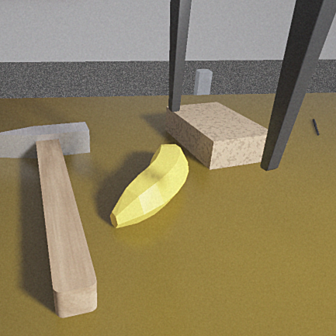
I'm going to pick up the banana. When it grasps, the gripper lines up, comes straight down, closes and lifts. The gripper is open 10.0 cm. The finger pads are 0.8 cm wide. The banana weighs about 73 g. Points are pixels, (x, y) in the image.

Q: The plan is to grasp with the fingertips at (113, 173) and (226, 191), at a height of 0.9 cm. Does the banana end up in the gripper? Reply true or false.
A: true
